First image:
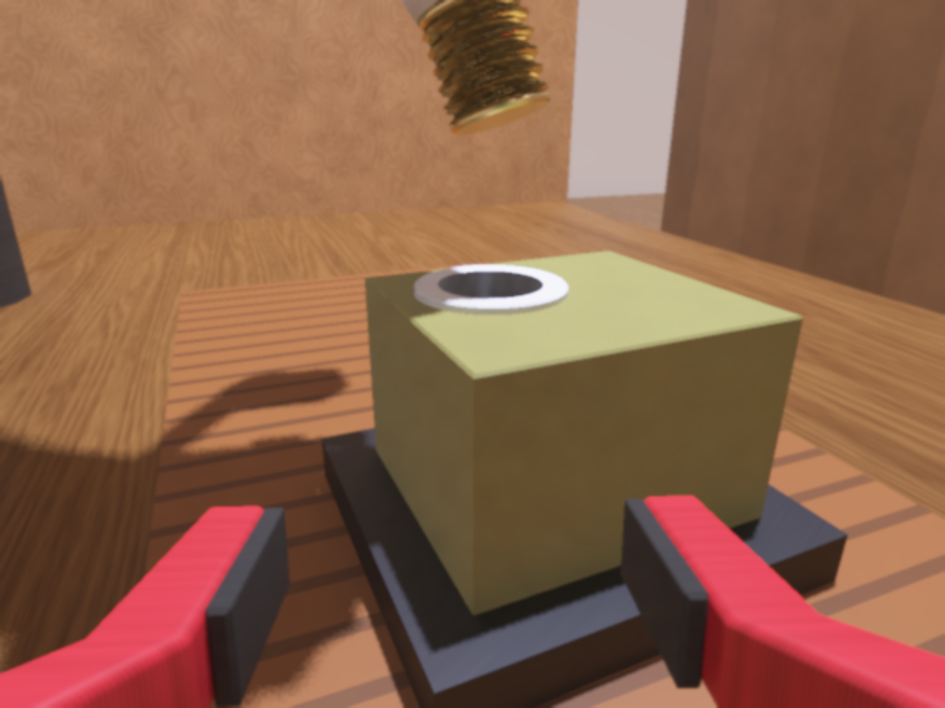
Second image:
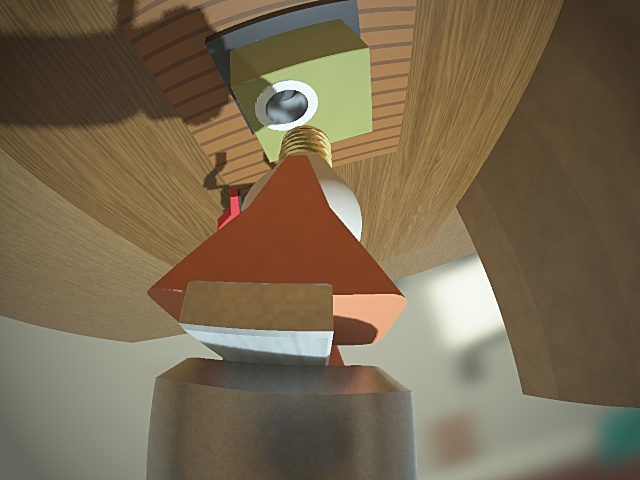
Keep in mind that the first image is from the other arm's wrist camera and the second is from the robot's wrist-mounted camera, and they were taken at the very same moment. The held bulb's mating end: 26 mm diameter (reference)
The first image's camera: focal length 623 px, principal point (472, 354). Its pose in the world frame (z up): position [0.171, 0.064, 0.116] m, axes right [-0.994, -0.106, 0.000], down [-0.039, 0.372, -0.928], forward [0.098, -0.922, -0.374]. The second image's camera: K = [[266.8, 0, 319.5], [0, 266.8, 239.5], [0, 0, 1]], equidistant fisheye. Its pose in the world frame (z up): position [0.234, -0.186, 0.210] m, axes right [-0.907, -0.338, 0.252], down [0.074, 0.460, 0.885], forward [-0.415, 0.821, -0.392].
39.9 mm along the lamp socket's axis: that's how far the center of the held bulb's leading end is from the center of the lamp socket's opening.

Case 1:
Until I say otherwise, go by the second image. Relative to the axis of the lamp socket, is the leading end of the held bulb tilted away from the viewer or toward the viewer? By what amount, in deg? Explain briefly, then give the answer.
Leading end at (306, 145)
10 mm back along its center line: (305, 155)
If it were straight, that would be at (310, 158)
The difference has a component of 3.4 px toward the viewer
At about 1.29 px/mm, that's 3.4 / 1.29 = 2.6 mm
Its rear end leans asin(2.6 / 10) = 15° that way, so its leading end points away from the viewer
So: 15° away
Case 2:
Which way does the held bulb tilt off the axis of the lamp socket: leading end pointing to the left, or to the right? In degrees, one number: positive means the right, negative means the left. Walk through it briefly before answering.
Leading end at (306, 145)
10 mm back along its center line: (305, 155)
If it were straight, that would be at (310, 158)
The difference has a component of 4.1 px to the left
At about 2.01 px/mm, that's 4.1 / 2.01 = 2.0 mm
Its rear end leans asin(2.0 / 10) = 12° that way, so its leading end points to the right
So: +12
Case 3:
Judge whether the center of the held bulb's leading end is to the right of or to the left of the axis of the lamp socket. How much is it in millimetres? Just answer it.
3.8 mm right
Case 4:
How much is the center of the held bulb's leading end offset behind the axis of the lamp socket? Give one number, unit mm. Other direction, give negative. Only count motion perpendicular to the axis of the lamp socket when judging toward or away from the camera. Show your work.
The second image: leading end at (306, 145), lamp socket at (287, 107)
The first image: leading end at (501, 119), lamp socket at (490, 283)
Let g be the gap along the axis, d the offset away from the second image's camera, and s the offset to the right in the second image
s ≈ 3.8 mm
In the second image it looks 22.0 mm out along the axis: 0.61 g + 0.79 d - 0.01 s = 22.0
In the first image it looks 39.5 mm out along the axis: 0.96 g - 0.24 d + 0.11 s = 39.5
Solving: g = 40.0 mm, d = -3.0 mm
So: -3.0
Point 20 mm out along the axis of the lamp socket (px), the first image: (491, 205)
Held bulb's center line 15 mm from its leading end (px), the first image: (483, 55)
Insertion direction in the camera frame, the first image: [0.00, 0.93, 0.37]
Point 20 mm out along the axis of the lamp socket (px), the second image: (293, 127)
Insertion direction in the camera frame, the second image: [-0.25, -0.88, 0.39]
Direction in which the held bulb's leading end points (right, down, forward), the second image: [0.00, -0.80, 0.61]
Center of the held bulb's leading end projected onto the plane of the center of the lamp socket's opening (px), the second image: (291, 102)
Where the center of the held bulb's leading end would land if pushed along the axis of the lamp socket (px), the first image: (499, 279)
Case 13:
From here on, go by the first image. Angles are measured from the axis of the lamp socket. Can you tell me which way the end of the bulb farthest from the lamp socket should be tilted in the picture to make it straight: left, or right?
Right
